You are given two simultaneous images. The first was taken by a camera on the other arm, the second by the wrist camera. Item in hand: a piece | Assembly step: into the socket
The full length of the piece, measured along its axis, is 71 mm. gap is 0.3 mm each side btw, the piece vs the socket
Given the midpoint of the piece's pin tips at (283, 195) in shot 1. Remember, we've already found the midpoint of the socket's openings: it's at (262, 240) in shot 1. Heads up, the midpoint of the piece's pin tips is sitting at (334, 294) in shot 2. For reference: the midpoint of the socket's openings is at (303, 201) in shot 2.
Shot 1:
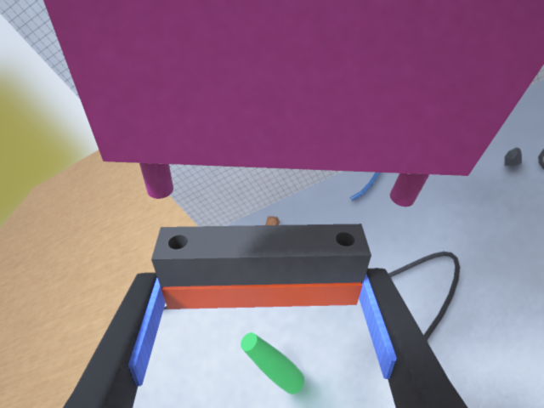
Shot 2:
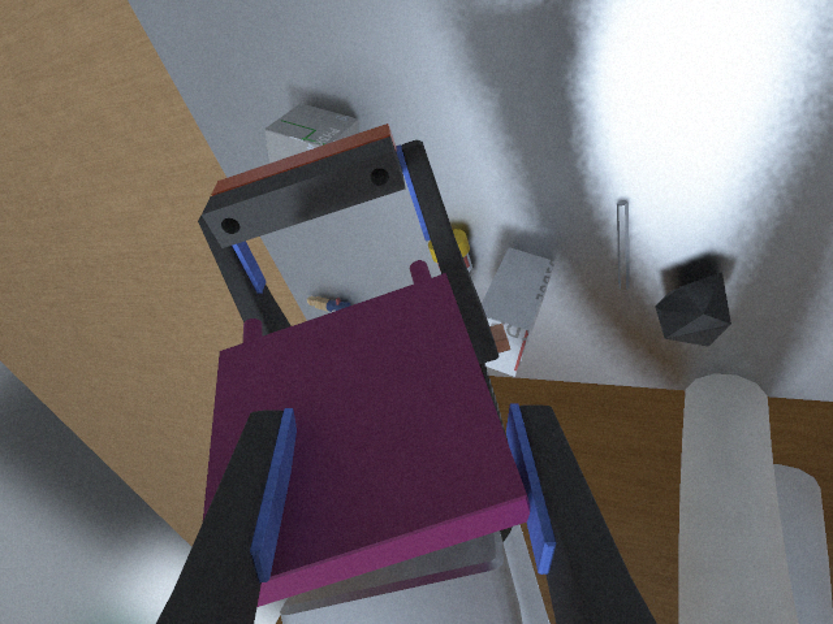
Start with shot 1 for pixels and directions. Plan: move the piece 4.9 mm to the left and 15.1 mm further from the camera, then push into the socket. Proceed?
Not yet. Tilt the piece's back end 3.9° to the left and 7.1° further from the camera, pivoting on its leading end. Then make that move, and guide it straight in.
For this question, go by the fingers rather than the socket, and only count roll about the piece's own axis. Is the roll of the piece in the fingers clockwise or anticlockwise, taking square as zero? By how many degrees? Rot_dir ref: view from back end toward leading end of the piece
16.4° anticlockwise
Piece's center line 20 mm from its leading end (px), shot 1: (296, 107)
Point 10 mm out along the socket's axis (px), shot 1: (261, 214)
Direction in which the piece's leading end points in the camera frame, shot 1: [-0.07, 0.67, 0.74]
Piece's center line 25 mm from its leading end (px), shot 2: (343, 364)
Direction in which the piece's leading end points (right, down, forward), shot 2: [-0.19, -0.67, 0.72]
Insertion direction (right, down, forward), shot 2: [-0.09, -0.60, 0.80]
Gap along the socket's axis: 29.4 mm
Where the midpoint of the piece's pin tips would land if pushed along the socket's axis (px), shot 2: (337, 240)
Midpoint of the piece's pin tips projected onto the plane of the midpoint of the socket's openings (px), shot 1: (280, 285)
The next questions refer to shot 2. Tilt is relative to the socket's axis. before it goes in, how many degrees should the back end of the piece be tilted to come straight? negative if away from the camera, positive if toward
+4.7°
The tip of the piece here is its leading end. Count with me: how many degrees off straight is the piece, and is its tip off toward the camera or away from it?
4.7 degrees, toward the camera.
